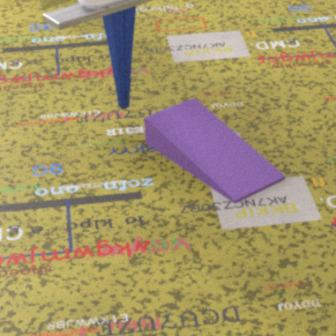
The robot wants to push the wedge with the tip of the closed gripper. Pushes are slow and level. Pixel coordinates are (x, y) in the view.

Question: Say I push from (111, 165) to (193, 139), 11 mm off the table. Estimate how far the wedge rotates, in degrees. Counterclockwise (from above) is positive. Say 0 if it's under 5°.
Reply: -10
